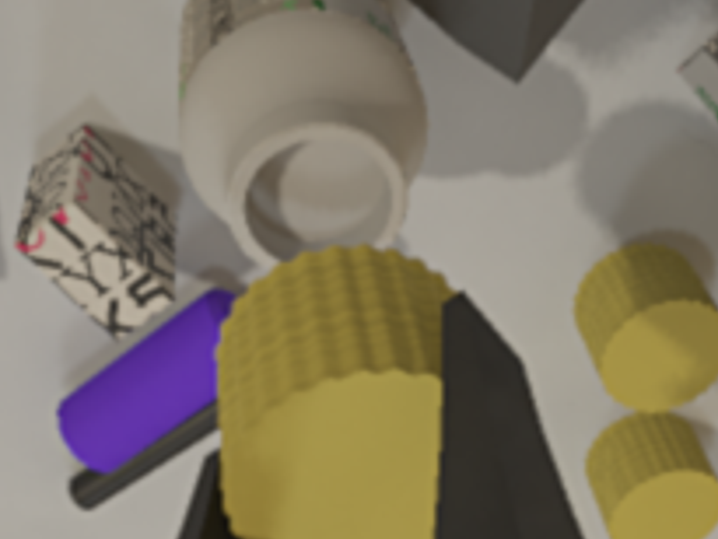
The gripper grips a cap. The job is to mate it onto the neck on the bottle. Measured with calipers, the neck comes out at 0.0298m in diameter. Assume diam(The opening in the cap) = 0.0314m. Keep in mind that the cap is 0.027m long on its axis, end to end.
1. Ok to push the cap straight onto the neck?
Yes. It's lined up and straight, so push it straight on.
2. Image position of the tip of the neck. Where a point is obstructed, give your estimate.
(318, 205)
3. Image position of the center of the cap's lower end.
(346, 354)
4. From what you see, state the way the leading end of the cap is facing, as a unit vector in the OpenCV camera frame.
[-0.14, -0.61, 0.78]
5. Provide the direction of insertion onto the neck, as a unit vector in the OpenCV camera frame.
[-0.14, -0.61, 0.78]
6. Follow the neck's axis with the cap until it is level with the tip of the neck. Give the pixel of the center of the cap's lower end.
(317, 204)
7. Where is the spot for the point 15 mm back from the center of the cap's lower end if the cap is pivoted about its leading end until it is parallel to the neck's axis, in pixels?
(359, 425)
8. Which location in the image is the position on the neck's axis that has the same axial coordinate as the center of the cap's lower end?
(347, 356)
